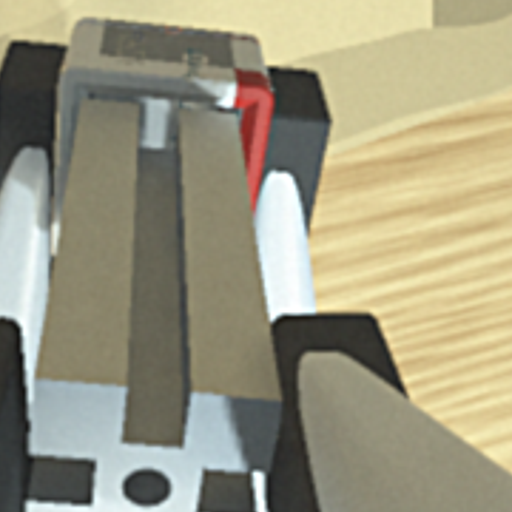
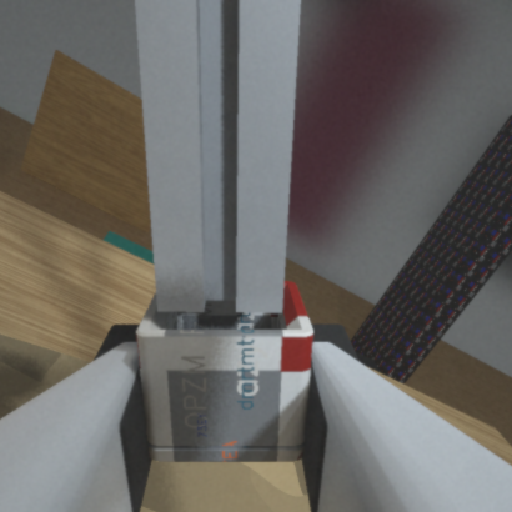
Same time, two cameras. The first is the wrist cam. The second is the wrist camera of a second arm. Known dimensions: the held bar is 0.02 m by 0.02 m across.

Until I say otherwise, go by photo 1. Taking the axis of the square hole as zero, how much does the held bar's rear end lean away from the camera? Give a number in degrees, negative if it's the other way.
0.4

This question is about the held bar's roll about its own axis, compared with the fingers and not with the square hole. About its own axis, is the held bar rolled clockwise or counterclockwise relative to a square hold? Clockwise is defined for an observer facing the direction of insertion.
clockwise

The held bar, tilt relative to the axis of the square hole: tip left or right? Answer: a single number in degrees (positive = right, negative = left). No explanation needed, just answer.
-0.6

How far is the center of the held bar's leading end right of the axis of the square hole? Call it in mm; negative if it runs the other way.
-0.8

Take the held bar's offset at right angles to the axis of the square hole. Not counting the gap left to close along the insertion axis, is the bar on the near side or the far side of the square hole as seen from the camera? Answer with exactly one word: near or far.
near

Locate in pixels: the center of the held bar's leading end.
(151, 179)

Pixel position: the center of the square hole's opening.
(157, 179)

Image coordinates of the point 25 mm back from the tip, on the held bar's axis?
(150, 264)

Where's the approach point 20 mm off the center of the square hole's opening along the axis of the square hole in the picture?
(155, 243)

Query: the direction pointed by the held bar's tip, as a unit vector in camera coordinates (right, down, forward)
[0.01, -0.58, 0.81]

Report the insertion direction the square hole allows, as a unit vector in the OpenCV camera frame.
[0.02, -0.57, 0.82]

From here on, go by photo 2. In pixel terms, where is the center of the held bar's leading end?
(221, 292)

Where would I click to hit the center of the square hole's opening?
(226, 303)

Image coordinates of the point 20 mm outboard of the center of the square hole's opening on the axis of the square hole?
(225, 184)

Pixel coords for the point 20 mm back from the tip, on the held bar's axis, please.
(221, 170)

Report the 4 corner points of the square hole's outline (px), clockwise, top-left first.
(175, 285), (279, 285), (289, 325), (160, 325)

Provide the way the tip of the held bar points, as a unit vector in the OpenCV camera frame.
[-0.01, 0.88, 0.48]

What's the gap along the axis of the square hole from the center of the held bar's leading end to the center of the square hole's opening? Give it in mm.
1.9 mm

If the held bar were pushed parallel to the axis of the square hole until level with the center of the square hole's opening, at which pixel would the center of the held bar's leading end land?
(222, 302)

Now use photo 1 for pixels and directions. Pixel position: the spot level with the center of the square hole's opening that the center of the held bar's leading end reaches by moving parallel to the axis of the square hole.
(151, 173)
